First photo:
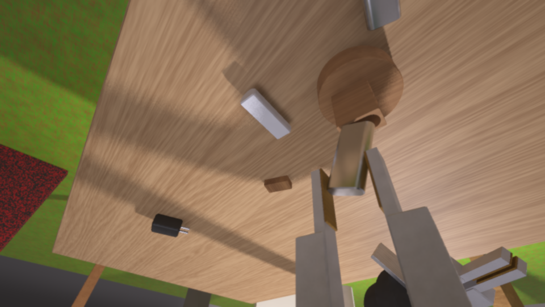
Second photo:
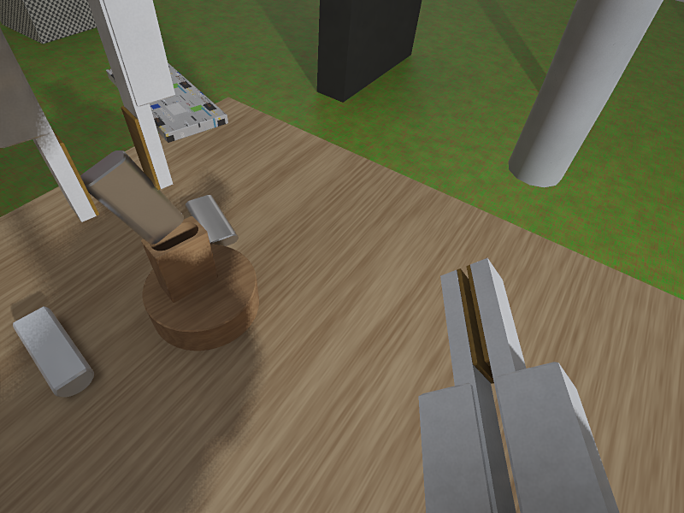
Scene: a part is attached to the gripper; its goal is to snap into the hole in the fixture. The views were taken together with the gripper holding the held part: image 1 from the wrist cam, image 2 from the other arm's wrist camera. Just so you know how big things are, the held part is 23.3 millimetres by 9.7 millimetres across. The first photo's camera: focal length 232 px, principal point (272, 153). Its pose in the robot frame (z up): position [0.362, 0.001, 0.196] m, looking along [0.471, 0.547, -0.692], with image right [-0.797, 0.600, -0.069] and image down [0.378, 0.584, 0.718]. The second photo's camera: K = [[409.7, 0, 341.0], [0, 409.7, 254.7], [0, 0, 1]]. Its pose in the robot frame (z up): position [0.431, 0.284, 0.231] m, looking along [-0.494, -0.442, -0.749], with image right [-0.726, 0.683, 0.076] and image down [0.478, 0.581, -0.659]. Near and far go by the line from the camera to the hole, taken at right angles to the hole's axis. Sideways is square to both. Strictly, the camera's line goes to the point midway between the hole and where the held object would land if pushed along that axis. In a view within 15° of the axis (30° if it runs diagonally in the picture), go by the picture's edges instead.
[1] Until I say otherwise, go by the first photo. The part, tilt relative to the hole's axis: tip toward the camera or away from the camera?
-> toward
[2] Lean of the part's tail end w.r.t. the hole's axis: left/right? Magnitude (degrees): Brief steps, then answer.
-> Tip at (357, 127)
50 mm back along its center line: (344, 190)
If it were straight, that would be at (374, 185)
The difference has a component of 30.2 px left
At about 1.85 px/mm, that's 30.2 / 1.85 = 16.3 mm
Its tail end leans asin(16.3 / 50) = 19° that way, so its tip points right
Final answer: left, 19 degrees
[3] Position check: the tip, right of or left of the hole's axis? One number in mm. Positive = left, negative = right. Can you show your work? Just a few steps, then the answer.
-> Tip at (357, 127), hole at (361, 126)
Gap along the axis ≈ 3.8 mm
Pushed straight in, it lands at (356, 123)
Its miss has a component of 4.1 px left
Scale that way ≈ 1.52 px/mm
Offset = 4.1 / 1.52 = 2.7 mm
Final answer: 2.7
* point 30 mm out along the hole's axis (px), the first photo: (370, 156)
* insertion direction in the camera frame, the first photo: [0.07, -0.72, 0.69]
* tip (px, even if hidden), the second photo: (166, 228)
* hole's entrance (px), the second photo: (174, 236)
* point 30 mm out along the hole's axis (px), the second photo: (160, 193)
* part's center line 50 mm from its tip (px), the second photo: (103, 169)
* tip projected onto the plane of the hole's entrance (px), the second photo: (167, 233)
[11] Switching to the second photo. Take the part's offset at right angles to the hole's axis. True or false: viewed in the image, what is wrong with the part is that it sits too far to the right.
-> False
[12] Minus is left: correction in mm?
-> 3.0 mm
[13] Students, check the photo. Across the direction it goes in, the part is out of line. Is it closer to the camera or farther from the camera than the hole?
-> Farther
